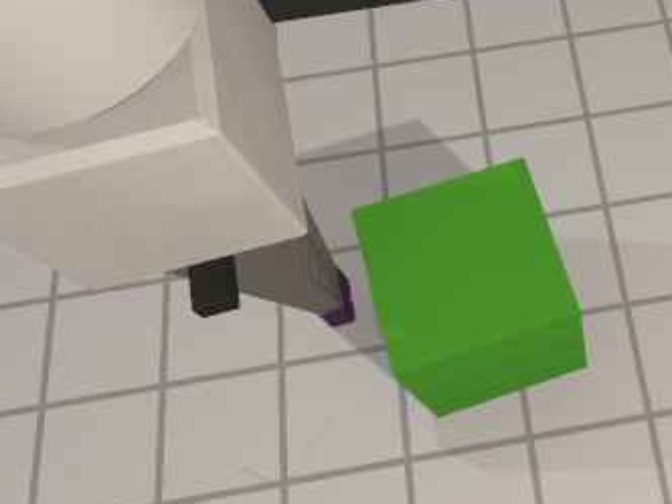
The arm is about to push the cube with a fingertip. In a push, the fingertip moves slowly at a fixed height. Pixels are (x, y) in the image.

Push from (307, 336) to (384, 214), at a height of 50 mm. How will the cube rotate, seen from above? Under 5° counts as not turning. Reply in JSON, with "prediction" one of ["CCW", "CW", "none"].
{"prediction": "CW"}
